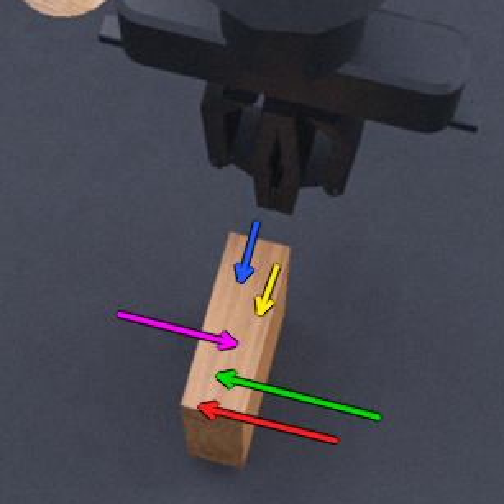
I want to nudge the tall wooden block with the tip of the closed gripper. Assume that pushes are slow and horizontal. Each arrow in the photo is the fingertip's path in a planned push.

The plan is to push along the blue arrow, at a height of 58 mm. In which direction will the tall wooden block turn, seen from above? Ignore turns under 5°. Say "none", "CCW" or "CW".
none
